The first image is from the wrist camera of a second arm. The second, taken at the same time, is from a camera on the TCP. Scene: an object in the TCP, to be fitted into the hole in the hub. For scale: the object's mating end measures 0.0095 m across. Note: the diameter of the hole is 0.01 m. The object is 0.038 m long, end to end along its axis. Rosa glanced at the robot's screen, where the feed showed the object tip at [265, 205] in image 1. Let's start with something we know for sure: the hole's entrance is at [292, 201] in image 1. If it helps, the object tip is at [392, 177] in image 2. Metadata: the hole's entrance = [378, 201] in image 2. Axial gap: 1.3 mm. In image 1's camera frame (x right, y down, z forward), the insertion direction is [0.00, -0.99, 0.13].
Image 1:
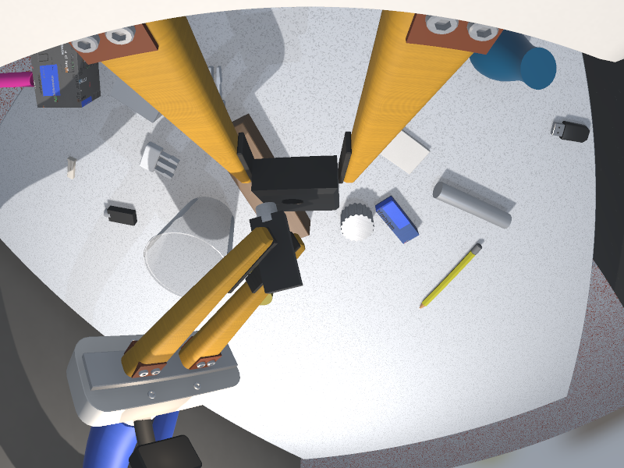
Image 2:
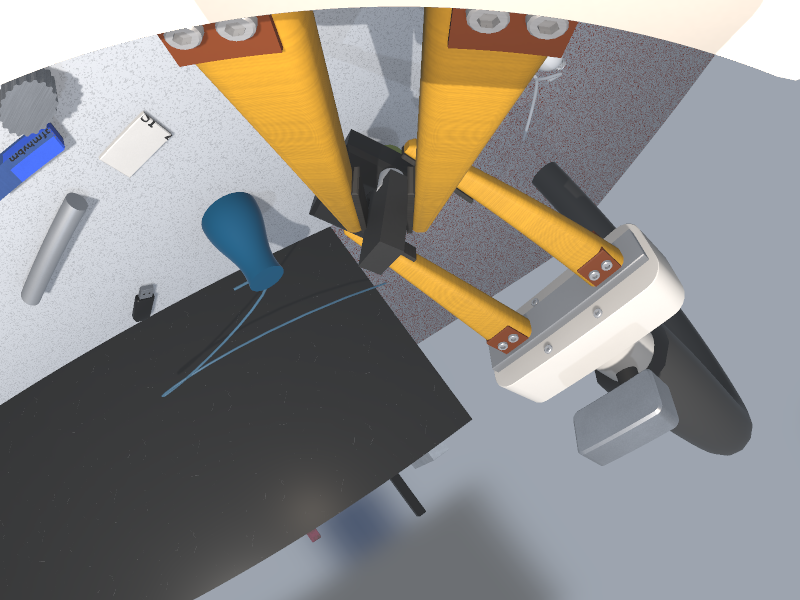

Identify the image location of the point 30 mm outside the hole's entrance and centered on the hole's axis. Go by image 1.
[292, 269]
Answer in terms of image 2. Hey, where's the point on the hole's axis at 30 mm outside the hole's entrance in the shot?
[374, 248]
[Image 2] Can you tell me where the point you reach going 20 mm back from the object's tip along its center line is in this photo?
[386, 216]
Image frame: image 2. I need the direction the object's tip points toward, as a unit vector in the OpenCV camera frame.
[0.09, -0.85, 0.51]
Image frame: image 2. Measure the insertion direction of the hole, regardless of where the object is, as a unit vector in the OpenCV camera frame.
[0.01, -0.71, 0.70]
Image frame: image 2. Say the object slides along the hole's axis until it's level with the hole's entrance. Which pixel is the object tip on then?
[392, 175]
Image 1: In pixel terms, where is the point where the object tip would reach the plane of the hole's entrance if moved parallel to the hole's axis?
[265, 203]
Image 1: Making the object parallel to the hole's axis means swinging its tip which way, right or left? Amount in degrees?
13° right
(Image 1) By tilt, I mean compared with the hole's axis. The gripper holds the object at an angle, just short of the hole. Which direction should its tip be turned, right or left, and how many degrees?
Right, 13 degrees
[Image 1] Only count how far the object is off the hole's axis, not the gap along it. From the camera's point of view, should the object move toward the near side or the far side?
Toward the near side.
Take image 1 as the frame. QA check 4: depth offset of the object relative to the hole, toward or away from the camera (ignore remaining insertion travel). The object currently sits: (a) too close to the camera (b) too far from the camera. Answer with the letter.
b
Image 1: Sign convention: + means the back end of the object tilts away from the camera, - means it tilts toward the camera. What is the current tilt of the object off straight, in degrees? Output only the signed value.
-6
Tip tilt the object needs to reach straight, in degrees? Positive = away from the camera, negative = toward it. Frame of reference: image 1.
-6°
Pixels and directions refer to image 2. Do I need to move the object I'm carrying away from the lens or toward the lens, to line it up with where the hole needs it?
I need to move it away from the lens.
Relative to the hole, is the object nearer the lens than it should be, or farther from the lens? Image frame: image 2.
Nearer
